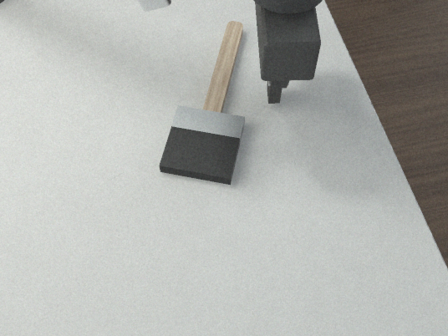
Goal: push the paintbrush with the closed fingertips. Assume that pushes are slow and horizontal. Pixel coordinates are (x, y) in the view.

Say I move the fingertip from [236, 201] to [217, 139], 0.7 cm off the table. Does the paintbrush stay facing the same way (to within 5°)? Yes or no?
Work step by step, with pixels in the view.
In the view, it goes mostly up.
The center of mass is at [211, 115].
The push's line passes through the center of mass.
Pushing up, through the center of mass, slides it with almost no turn.
Answer: Yes
